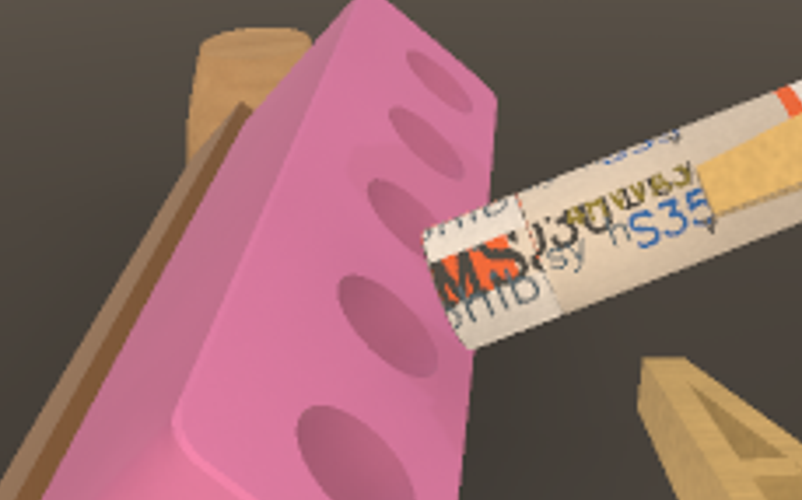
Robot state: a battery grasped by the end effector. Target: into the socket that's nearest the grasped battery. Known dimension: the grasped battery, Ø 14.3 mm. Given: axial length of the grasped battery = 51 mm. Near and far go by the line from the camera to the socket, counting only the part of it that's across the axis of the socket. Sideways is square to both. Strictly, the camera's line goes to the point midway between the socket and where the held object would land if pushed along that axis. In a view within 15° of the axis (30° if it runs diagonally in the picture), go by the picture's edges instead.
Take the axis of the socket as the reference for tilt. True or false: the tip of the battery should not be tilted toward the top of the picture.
True
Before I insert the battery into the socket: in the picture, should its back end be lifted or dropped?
Lifted
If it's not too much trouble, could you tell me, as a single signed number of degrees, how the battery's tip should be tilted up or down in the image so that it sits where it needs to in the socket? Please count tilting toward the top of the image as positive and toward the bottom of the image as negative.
-22.6°
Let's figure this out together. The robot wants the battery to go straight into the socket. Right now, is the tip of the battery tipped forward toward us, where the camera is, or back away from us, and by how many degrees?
Forward toward us, 14.6 degrees.
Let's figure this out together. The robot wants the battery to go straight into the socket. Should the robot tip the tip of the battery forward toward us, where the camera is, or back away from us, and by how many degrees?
Back away from us, 14.6 degrees.
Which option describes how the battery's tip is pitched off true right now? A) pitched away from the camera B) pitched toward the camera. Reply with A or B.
B
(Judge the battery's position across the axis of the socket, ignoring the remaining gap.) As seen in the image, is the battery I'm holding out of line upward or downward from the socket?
downward
